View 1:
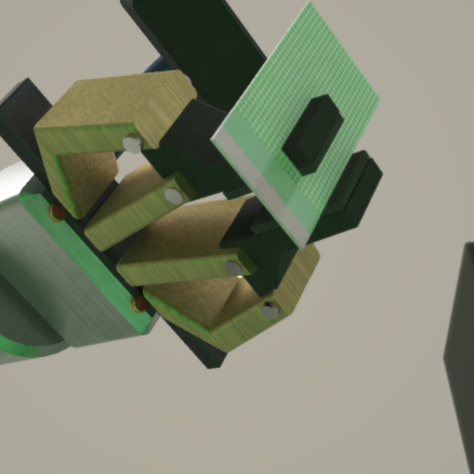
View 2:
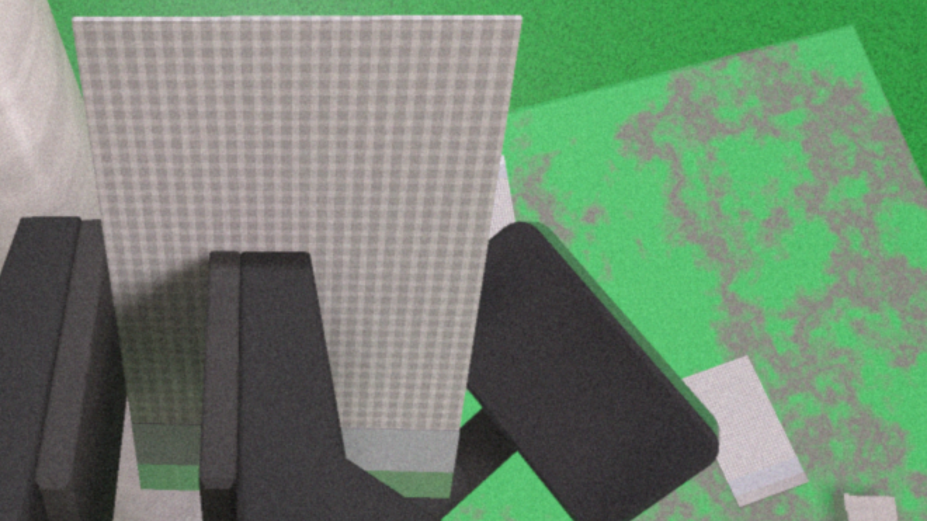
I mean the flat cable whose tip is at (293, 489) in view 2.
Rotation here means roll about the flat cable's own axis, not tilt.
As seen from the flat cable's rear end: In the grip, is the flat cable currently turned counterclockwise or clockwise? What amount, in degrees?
clockwise, 2.0°
